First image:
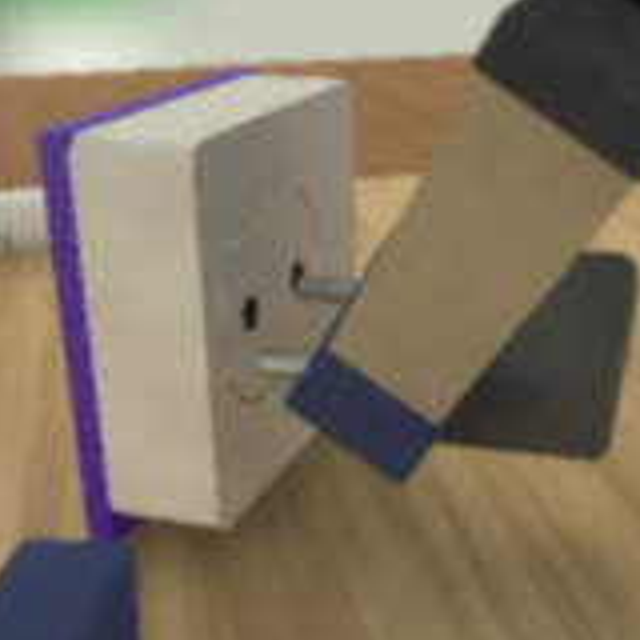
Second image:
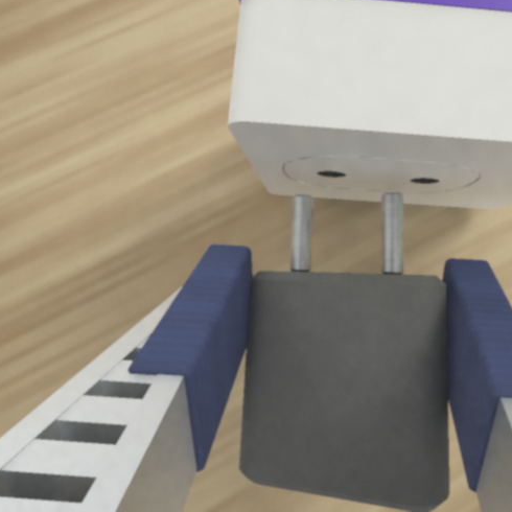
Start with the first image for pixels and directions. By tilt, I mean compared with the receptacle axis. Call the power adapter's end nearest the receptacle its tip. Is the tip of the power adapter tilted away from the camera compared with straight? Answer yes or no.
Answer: no
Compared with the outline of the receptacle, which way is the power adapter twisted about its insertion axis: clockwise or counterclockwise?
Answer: It's twisted counterclockwise.
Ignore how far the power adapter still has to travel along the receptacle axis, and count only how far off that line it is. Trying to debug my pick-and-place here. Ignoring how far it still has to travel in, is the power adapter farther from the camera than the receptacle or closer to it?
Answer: Closer
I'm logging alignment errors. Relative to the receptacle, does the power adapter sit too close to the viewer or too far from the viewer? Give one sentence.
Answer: It sits too close to the viewer.
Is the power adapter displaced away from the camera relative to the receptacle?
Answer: No
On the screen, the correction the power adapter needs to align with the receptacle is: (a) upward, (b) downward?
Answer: (a) upward
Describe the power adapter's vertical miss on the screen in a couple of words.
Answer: Too far down
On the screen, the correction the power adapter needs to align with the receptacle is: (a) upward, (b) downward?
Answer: (a) upward
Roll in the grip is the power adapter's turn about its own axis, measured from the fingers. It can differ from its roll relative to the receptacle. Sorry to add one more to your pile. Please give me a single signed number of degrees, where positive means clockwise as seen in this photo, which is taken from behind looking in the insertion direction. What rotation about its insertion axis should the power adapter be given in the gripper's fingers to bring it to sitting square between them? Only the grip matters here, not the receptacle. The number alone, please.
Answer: 15
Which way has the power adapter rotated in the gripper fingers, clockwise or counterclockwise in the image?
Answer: Counterclockwise
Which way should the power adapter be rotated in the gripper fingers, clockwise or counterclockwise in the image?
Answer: Clockwise
